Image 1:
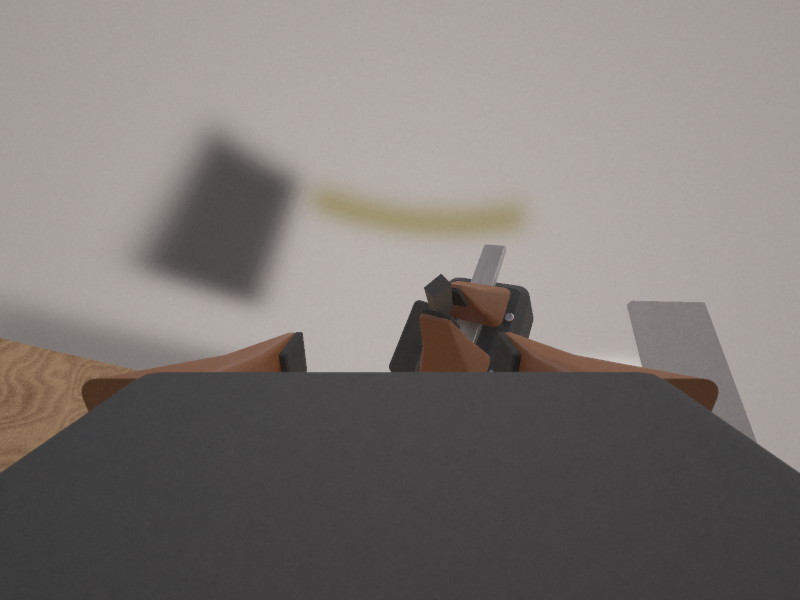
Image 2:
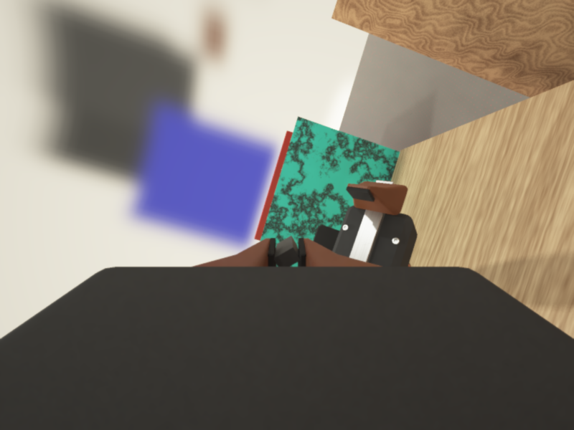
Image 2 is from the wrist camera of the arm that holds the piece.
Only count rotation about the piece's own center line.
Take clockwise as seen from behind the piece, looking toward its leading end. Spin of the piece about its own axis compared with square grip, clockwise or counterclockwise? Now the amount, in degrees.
30 degrees counterclockwise

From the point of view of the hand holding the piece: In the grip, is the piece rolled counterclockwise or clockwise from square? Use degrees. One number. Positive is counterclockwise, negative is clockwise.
30

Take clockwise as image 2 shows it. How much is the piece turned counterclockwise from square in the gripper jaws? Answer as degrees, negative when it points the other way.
30

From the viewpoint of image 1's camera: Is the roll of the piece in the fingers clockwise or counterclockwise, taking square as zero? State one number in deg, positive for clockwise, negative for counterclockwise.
30
